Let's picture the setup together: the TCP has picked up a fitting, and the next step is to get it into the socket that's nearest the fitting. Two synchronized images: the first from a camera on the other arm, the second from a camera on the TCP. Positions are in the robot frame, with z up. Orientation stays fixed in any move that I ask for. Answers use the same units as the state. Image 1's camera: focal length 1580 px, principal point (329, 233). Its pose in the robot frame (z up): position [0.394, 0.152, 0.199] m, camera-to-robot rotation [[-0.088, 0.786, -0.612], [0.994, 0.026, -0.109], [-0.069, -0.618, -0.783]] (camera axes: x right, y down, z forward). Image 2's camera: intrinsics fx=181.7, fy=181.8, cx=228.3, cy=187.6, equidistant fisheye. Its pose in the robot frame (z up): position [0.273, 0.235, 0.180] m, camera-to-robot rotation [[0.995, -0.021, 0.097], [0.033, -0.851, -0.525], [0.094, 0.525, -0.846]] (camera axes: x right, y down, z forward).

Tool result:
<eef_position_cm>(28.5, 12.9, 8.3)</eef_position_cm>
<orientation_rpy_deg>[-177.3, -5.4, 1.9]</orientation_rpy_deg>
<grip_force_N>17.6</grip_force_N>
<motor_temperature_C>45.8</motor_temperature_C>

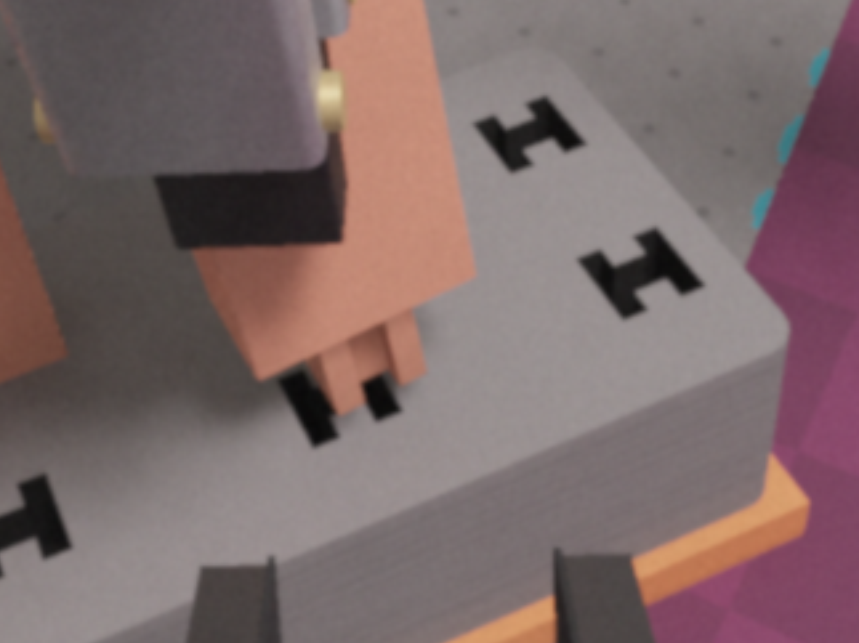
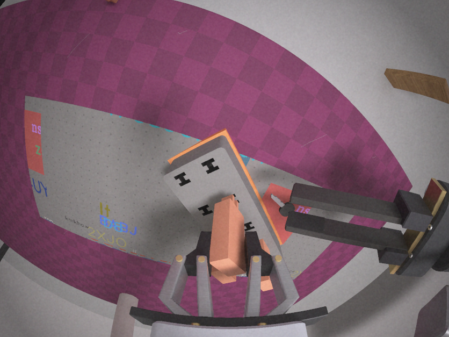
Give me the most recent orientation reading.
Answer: [-177.3, -5.4, 1.9]
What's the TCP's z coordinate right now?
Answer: 8.3 cm
